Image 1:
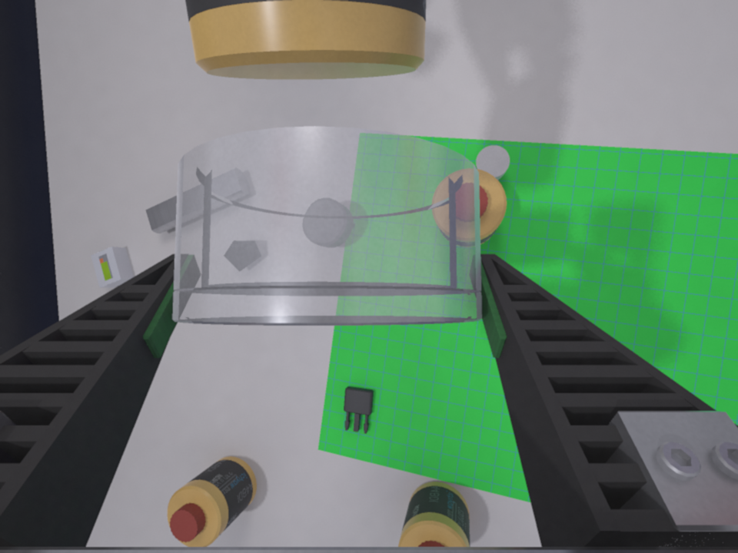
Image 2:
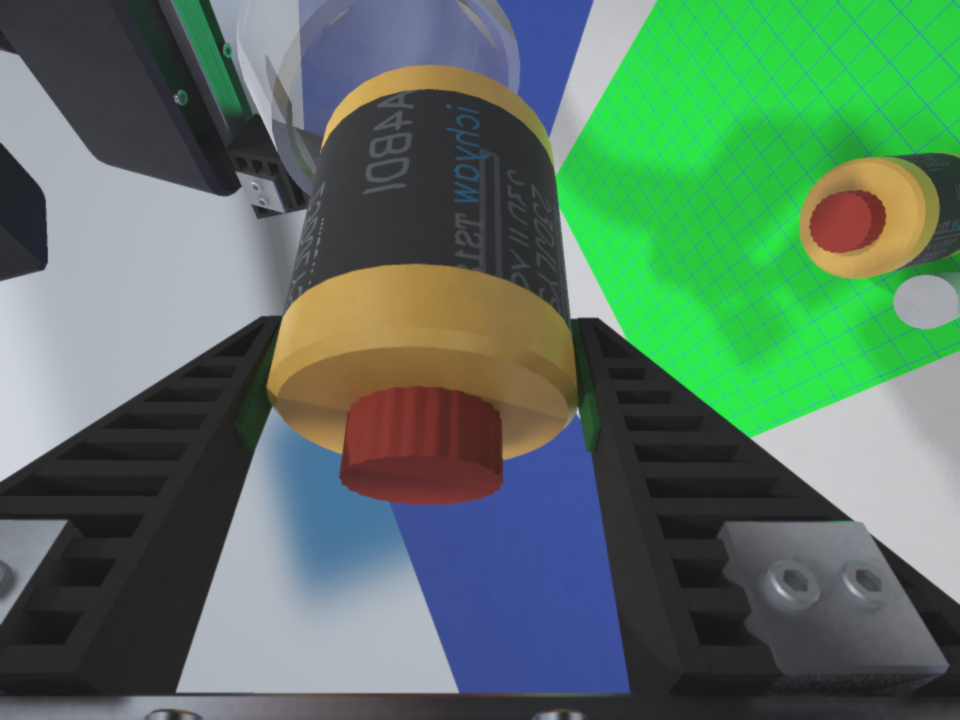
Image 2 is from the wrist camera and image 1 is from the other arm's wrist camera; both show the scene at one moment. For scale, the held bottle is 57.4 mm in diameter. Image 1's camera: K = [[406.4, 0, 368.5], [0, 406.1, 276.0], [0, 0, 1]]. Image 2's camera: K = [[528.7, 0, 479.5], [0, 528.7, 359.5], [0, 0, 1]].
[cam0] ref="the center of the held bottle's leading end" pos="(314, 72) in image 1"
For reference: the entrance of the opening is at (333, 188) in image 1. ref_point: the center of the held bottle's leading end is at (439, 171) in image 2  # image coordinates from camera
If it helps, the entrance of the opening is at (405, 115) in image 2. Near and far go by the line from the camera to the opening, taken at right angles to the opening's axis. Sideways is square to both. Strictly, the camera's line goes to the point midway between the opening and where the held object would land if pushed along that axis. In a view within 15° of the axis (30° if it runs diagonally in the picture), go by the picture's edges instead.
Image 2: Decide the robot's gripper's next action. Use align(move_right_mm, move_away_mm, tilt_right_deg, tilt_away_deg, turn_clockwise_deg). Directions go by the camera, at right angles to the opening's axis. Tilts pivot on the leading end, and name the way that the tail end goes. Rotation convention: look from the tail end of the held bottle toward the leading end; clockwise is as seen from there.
align(0.6, 5.7, 24, 13, 0)
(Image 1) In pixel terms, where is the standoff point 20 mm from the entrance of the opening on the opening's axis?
(333, 115)
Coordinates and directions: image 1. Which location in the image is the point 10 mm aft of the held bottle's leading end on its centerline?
(311, 28)
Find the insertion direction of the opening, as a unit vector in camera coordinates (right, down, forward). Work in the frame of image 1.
[0.00, 1.00, -0.07]
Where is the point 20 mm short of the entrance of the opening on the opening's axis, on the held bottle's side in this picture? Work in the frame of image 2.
(434, 159)
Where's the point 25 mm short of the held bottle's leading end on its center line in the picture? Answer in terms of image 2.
(435, 246)
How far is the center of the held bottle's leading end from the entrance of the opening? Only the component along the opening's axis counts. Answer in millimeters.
30 mm
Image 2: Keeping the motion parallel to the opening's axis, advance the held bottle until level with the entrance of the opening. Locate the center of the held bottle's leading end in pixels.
(394, 102)
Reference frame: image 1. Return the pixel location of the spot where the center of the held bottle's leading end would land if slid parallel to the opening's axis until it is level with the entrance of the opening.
(312, 185)
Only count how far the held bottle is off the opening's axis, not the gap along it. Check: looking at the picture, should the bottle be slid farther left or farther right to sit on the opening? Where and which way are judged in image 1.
Farther right
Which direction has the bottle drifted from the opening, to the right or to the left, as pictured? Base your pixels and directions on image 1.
It has drifted to the left.
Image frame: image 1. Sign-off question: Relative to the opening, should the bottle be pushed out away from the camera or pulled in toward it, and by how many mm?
Out away from the camera, 2 mm
